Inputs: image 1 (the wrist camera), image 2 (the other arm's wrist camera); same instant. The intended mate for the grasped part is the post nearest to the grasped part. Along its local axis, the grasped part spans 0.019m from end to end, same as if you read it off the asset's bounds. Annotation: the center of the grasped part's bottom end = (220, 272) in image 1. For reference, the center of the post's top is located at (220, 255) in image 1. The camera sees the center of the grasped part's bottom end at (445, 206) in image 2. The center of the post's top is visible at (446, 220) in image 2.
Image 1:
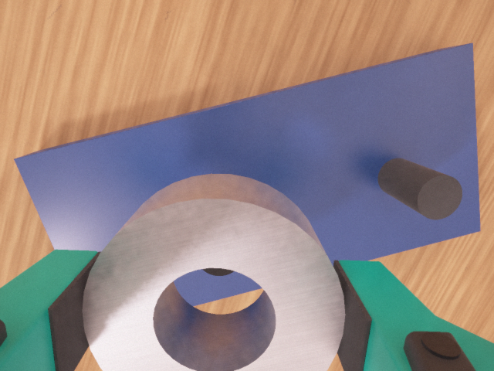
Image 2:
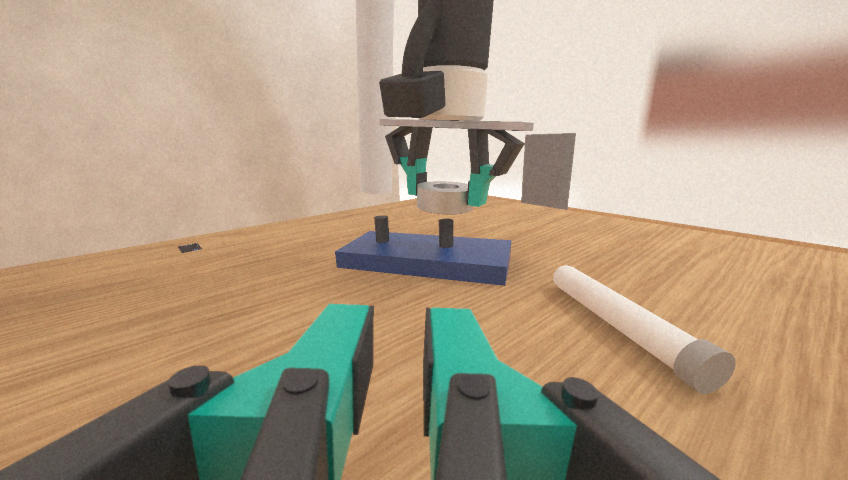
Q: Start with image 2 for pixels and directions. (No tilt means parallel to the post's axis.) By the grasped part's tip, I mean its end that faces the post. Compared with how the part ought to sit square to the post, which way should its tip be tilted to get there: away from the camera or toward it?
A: Toward it
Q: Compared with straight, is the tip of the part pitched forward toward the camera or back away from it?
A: The tip is pitched back away from the camera.
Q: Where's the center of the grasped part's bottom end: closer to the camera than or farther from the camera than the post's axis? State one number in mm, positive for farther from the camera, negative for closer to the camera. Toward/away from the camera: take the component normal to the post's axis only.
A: -1.6
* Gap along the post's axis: 12.6 mm
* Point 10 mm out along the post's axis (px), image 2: (445, 209)
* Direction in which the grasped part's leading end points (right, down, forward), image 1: [-0.01, -0.26, 0.96]
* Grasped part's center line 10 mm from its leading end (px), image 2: (445, 195)
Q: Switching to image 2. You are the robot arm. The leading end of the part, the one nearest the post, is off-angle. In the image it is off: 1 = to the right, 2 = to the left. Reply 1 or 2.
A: 2
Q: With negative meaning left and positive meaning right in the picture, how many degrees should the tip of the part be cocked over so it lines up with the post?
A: 3°
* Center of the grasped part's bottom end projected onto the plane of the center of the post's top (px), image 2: (445, 220)
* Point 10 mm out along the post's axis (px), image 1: (220, 273)
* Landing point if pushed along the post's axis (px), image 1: (219, 249)
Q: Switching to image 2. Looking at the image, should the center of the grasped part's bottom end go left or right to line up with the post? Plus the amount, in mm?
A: 0.8 mm right
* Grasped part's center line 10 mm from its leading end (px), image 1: (217, 296)
